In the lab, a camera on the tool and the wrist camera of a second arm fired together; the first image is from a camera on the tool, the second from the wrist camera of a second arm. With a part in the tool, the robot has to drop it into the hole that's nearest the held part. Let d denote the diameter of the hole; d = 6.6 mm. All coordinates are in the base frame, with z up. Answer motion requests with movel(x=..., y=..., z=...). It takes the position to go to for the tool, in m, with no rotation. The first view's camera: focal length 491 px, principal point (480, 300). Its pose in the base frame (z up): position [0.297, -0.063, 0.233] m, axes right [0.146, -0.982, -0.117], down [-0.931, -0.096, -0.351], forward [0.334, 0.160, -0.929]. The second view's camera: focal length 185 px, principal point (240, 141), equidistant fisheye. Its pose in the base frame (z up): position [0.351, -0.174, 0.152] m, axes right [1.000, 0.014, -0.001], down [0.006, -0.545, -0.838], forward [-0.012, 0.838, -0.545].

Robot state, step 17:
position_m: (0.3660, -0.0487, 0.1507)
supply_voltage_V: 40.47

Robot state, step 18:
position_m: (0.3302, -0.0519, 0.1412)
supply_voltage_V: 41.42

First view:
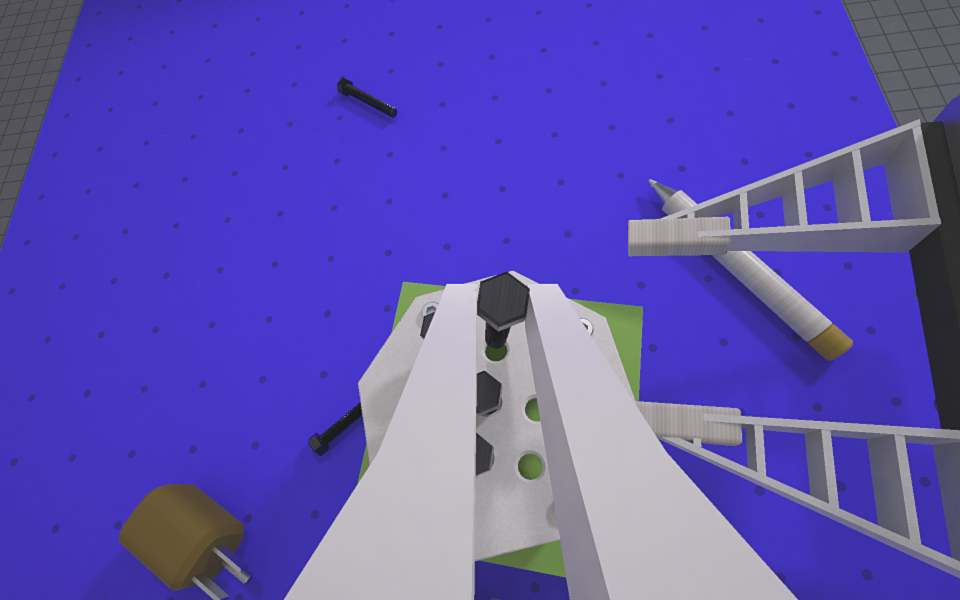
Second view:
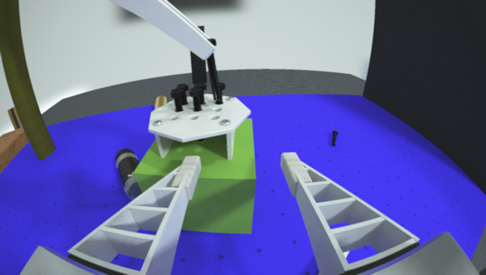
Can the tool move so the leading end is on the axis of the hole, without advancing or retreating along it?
movel(x=0.3292, y=-0.0512, z=0.1412)

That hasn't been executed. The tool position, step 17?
(0.3660, -0.0487, 0.1507)

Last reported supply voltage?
41.42 V

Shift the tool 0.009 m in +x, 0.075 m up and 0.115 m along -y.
movel(x=0.3392, y=-0.1669, z=0.2162)
